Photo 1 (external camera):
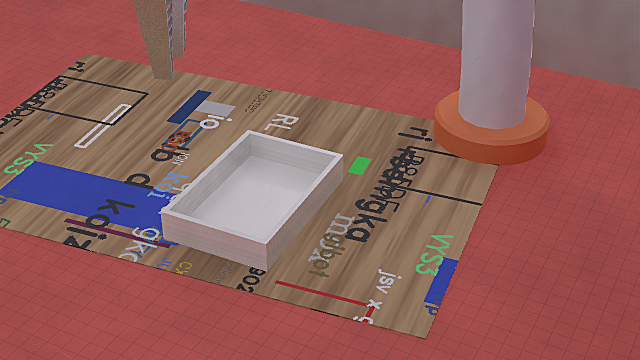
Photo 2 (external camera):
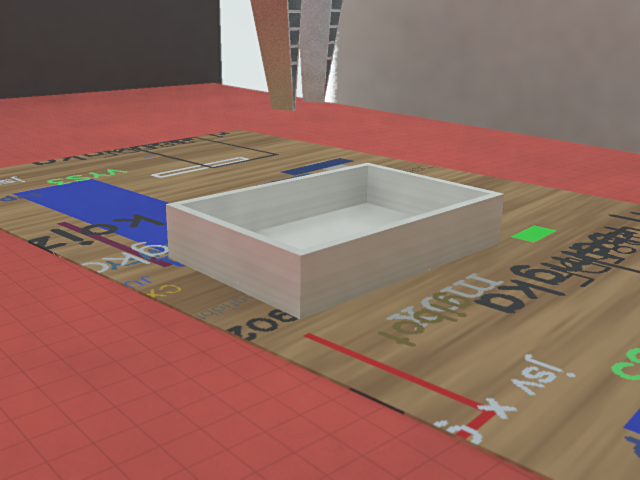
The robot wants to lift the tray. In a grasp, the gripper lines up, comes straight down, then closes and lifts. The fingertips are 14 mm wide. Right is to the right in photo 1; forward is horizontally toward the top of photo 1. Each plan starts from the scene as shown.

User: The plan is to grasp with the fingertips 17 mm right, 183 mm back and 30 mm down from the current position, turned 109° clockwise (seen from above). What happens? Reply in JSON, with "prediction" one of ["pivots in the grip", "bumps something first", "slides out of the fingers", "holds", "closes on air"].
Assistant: {"prediction": "bumps something first"}

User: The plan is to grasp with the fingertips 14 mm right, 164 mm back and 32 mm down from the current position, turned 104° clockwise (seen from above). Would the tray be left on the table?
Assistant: No

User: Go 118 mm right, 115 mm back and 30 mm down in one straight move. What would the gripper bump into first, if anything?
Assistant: The tray

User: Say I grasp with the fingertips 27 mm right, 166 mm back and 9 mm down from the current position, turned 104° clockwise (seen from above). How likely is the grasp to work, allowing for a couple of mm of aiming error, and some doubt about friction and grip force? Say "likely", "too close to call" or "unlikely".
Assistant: unlikely

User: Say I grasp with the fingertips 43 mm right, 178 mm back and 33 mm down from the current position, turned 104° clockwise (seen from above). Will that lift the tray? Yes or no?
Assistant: No

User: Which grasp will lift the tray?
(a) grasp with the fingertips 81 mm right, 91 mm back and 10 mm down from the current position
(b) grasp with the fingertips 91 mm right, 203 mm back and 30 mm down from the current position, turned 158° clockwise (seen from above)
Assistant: (b)

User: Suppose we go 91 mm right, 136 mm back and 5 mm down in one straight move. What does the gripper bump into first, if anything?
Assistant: Nothing

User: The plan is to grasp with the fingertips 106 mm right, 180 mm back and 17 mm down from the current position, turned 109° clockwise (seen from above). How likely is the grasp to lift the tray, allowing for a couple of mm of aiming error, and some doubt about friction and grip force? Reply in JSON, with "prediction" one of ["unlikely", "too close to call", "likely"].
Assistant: {"prediction": "too close to call"}

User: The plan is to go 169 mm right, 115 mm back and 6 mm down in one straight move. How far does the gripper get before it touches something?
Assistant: All the way
